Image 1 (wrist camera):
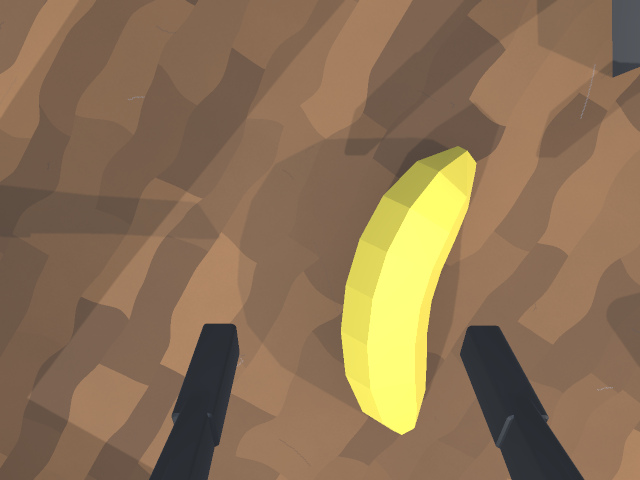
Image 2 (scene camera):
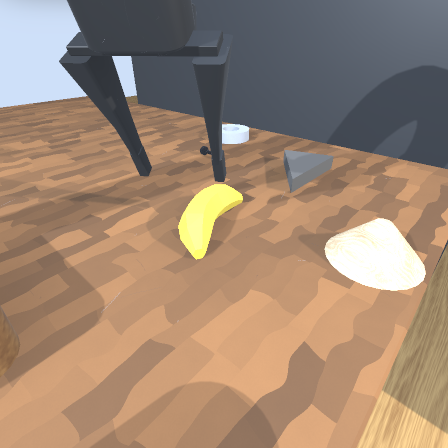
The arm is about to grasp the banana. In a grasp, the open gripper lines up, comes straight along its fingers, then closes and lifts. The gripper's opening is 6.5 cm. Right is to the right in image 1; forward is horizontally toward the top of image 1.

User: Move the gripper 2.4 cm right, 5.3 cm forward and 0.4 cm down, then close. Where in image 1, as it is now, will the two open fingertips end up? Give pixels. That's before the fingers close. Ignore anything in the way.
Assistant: (321, 154) and (550, 157)

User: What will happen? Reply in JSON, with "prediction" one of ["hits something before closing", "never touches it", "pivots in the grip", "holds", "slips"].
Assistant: {"prediction": "never touches it"}

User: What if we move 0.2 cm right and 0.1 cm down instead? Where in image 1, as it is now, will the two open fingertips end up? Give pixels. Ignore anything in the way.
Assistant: (244, 337) and (466, 339)

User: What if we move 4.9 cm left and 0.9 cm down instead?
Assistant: (86, 329) and (296, 330)

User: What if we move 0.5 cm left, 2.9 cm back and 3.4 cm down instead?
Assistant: (244, 379) and (413, 380)
